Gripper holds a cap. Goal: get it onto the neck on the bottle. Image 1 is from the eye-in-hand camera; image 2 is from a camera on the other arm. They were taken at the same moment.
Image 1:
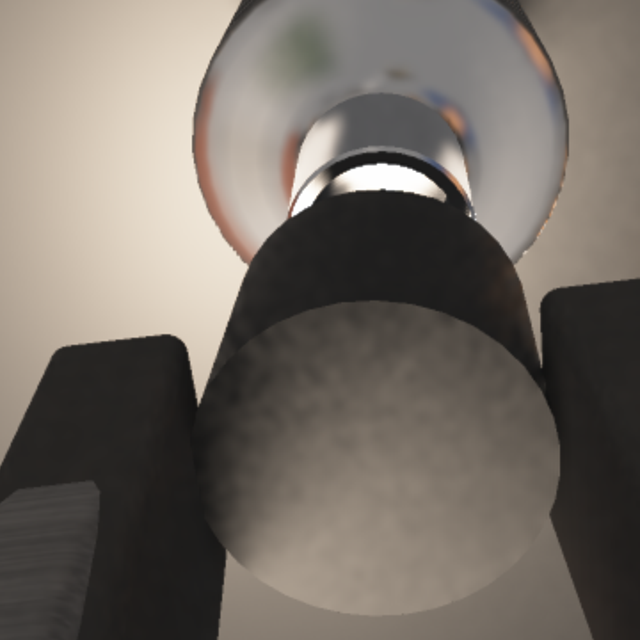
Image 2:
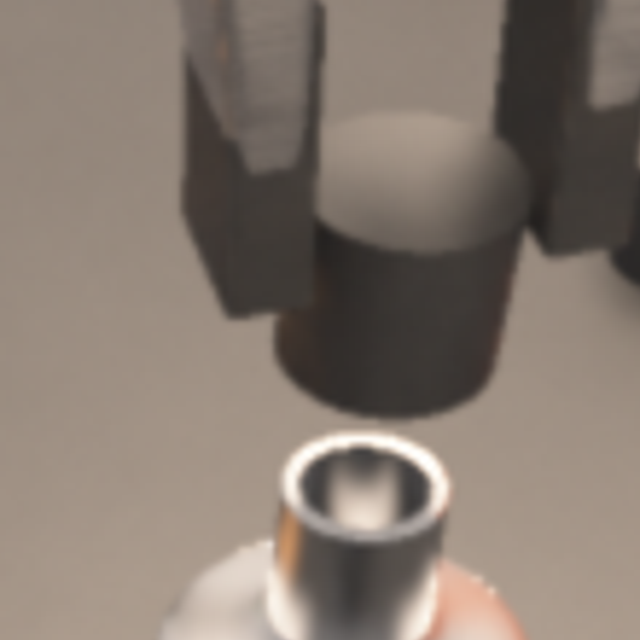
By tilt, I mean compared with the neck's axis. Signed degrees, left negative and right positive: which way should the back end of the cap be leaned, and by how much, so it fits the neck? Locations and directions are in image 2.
-2°

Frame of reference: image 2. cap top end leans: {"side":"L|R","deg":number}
{"side":"R","deg":2}

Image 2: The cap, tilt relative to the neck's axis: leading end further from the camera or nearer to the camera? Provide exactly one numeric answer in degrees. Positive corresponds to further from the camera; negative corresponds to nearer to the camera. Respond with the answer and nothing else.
2

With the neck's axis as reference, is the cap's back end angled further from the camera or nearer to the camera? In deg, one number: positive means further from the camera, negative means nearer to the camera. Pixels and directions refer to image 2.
-2
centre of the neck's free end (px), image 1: (381, 239)
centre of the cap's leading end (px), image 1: (381, 325)
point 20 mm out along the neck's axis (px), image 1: (382, 339)
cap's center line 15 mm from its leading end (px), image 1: (376, 419)
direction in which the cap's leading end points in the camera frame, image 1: [0.03, -0.41, 0.91]
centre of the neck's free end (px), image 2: (365, 484)
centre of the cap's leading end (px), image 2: (383, 351)
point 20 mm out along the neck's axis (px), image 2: (385, 333)
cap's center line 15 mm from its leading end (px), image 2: (404, 232)
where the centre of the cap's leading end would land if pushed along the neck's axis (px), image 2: (366, 485)
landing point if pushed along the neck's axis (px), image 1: (380, 238)
